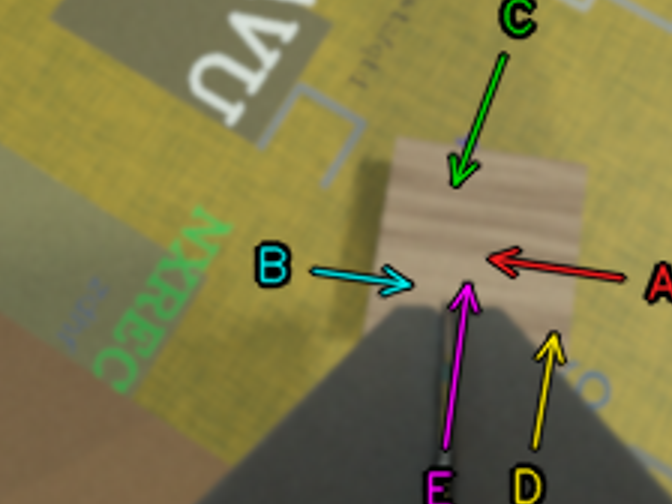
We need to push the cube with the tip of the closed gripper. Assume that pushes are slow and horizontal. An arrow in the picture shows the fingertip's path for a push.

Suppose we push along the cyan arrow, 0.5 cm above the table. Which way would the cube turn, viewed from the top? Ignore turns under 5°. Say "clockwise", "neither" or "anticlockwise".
anticlockwise
